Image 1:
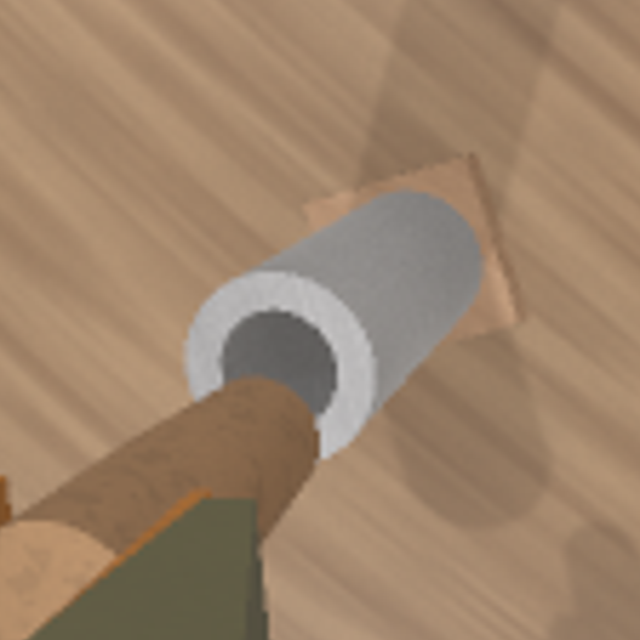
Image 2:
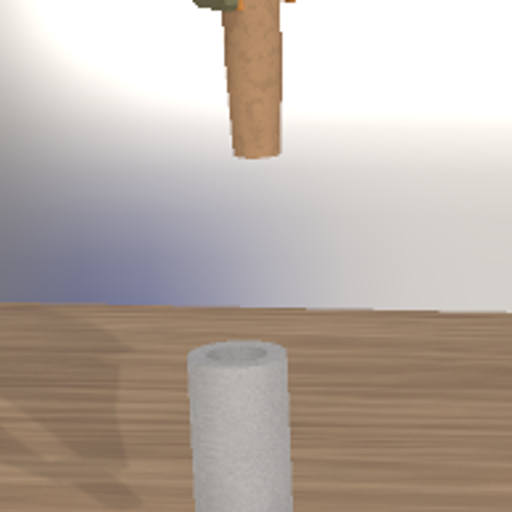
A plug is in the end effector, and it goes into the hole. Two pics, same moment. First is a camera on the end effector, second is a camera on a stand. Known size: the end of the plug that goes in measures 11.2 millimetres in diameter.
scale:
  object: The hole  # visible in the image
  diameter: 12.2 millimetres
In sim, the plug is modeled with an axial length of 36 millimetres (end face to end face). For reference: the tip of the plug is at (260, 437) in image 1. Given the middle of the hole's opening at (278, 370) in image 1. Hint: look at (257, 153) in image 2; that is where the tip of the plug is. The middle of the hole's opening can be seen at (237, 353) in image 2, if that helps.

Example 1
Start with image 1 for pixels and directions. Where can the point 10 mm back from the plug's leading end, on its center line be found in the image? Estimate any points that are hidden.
(215, 478)
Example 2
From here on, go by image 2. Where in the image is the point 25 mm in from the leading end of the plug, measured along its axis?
(251, 24)
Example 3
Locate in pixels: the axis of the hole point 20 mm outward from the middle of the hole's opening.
(232, 254)
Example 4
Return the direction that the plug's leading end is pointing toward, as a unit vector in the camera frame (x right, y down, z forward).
[0.04, 0.93, 0.36]
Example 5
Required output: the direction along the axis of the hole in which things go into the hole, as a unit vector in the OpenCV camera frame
[0.04, 0.93, 0.36]
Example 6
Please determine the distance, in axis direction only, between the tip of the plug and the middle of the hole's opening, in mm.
37 mm
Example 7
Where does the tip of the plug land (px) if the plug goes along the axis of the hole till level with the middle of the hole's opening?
(265, 339)
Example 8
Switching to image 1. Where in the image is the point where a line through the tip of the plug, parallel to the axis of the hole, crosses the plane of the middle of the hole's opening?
(380, 327)
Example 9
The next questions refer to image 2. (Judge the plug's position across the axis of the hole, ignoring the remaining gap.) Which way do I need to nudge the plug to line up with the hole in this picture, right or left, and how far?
Left, 6 mm
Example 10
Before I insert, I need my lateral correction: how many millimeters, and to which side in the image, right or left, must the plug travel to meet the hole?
6 mm, left
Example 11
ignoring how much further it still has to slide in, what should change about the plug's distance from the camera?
make it closer
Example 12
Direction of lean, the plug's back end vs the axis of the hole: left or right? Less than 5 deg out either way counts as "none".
none
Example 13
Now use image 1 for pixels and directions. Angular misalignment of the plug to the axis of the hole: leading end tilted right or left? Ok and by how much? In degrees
0 deg
